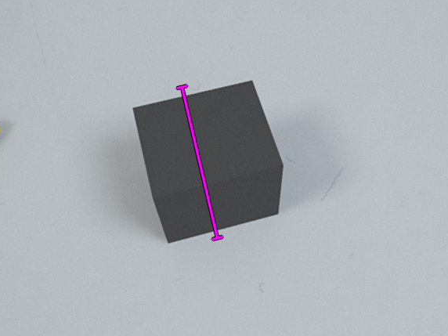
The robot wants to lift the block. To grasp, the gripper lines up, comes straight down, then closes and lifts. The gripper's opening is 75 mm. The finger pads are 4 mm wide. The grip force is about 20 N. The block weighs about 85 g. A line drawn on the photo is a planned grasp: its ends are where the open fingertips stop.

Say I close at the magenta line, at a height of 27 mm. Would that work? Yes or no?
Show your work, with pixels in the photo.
Open fingertips: (181, 87) and (217, 238)
Way in: clear.
The fingers overlap it by 18 mm from their tips.
Width at the pads: 41 mm
Once gripped, the pads press on it head-on.
Weight: about 85 g
Center of mass: (209, 163), 4 mm horizontally from the middle of where it's gripped
The pads can hold that.
Answer: Yes
